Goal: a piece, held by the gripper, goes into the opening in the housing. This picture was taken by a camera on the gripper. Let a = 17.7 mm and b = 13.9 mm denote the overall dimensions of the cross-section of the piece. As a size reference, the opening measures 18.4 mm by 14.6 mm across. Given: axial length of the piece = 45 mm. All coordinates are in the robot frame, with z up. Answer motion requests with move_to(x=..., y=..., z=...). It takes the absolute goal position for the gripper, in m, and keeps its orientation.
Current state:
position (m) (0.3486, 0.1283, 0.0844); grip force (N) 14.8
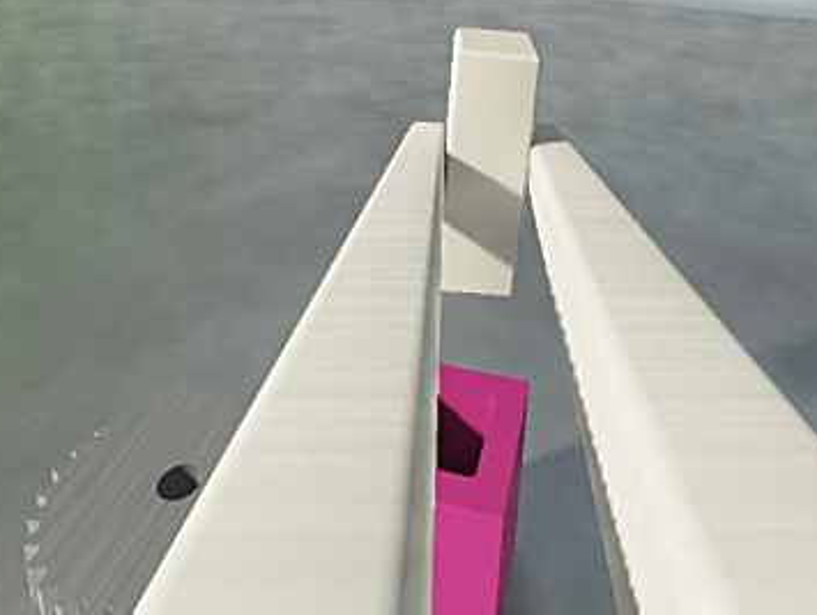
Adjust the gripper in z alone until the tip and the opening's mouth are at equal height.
move_to(x=0.3486, y=0.1283, z=0.0644)
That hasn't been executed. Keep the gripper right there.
move_to(x=0.3486, y=0.1283, z=0.0844)
